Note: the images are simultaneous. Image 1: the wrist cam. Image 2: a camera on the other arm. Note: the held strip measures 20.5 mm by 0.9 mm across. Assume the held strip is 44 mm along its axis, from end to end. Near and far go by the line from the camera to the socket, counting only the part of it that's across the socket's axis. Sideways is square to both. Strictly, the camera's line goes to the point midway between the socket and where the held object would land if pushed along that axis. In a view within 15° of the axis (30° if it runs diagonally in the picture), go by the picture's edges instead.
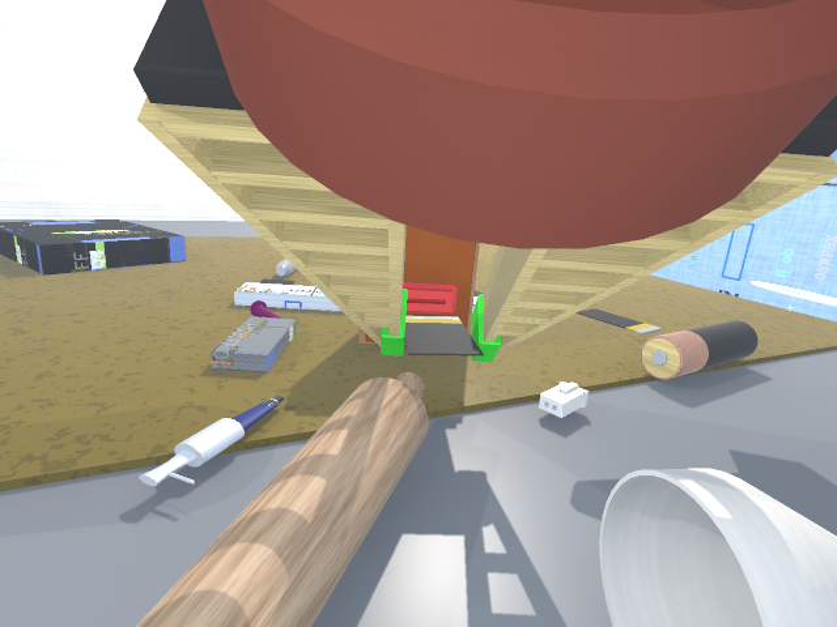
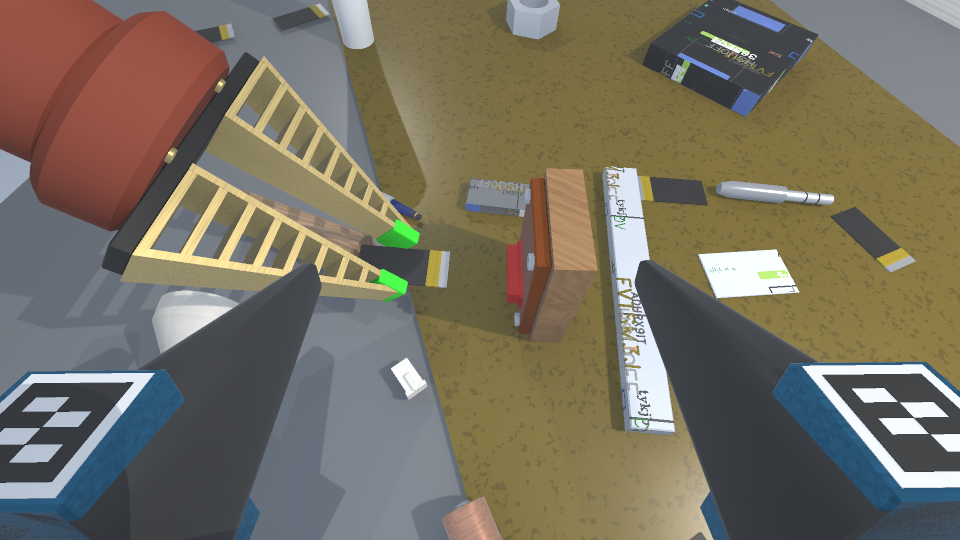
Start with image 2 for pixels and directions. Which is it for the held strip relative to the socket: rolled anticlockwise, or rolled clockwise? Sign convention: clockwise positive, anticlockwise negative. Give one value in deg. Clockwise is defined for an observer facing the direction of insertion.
-2
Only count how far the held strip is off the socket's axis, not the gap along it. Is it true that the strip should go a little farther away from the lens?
Yes
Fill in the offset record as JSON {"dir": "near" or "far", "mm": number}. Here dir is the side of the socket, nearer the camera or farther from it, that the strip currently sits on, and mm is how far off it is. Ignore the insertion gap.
{"dir": "near", "mm": 2}
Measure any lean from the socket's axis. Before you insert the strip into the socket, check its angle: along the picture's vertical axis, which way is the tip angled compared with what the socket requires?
Down
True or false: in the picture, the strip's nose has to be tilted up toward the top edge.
True
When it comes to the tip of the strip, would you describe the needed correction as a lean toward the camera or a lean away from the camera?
Toward
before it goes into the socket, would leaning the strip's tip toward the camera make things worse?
no
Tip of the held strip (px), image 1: (429, 317)
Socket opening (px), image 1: (419, 301)
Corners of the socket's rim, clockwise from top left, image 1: (394, 298), (445, 300), (445, 304), (393, 302)
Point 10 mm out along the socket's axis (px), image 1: (422, 308)
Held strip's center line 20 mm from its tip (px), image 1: (436, 331)
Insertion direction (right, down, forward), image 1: [-0.11, -0.28, 0.95]
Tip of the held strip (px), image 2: (448, 269)
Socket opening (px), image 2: (507, 273)
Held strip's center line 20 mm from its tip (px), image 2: (407, 266)
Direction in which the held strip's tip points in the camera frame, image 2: [1.00, 0.08, 0.05]
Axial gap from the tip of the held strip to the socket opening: 29 mm
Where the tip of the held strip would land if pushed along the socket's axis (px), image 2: (507, 271)
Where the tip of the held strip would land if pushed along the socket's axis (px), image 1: (420, 297)
